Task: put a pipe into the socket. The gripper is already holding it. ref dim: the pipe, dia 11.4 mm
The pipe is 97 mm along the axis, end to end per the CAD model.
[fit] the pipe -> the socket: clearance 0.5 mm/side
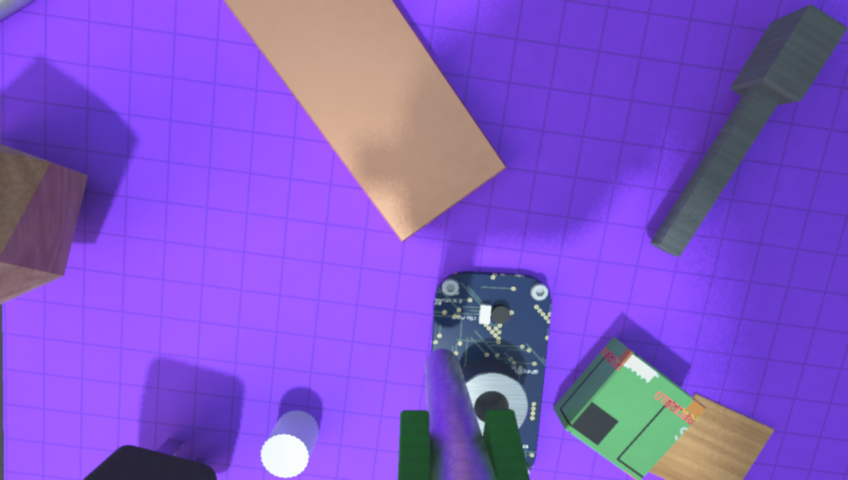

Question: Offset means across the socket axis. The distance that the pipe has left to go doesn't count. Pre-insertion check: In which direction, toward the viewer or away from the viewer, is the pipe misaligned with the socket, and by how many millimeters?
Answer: Toward the viewer, 21 mm
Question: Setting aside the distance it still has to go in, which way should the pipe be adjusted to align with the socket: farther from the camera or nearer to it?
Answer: Farther
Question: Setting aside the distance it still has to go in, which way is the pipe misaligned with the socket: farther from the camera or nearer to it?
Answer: Nearer
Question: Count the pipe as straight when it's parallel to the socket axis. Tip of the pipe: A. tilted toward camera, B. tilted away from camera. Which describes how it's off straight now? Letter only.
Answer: B
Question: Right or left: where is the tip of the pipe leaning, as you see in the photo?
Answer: left
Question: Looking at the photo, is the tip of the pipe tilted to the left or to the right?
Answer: To the left.
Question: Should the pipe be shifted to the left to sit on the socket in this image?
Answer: No
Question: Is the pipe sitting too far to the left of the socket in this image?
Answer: Yes
